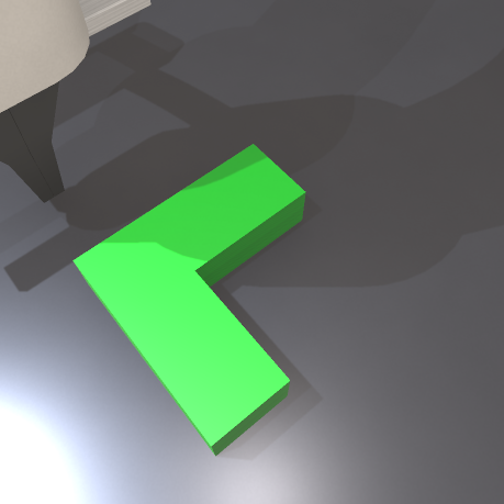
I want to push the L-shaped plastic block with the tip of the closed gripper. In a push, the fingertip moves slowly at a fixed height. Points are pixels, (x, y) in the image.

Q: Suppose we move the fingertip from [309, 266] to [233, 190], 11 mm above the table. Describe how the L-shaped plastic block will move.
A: It slides, and turns counterclockwise by about 25° (seen from above).
